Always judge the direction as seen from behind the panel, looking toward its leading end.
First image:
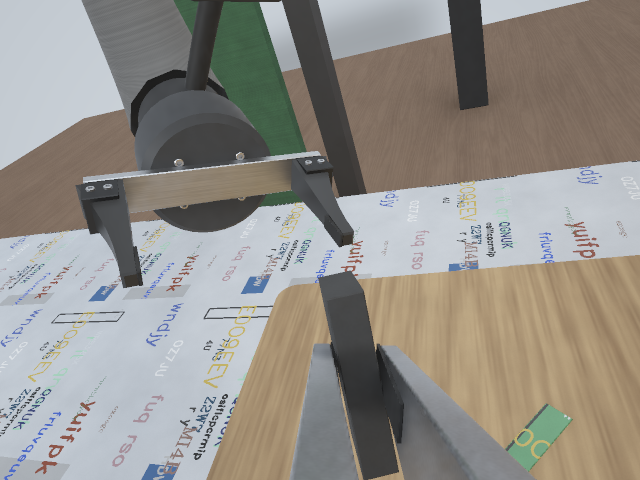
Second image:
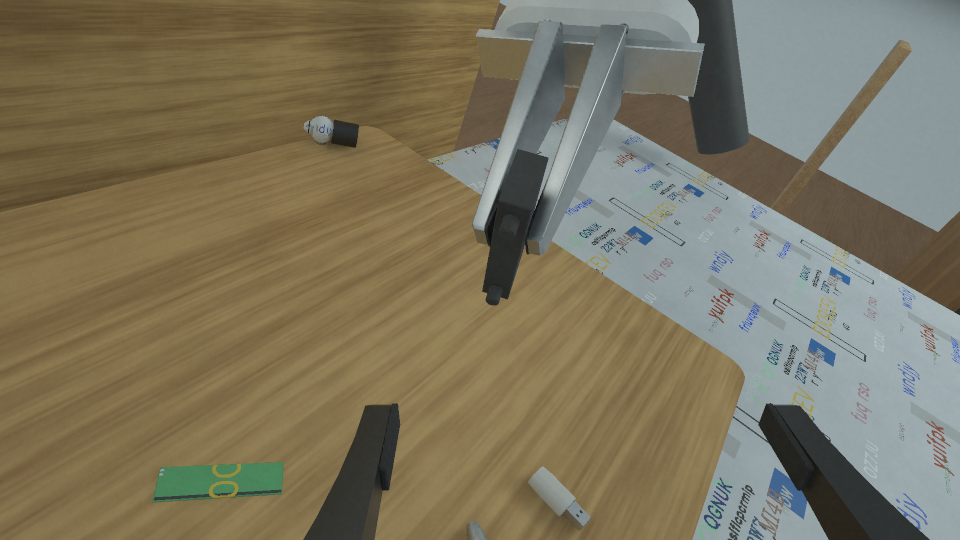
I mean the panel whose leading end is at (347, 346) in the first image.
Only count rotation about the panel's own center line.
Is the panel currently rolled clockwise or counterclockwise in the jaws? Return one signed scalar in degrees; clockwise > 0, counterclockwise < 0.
-14
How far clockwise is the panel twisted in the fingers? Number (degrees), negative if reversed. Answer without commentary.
-14
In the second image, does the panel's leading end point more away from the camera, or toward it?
Toward
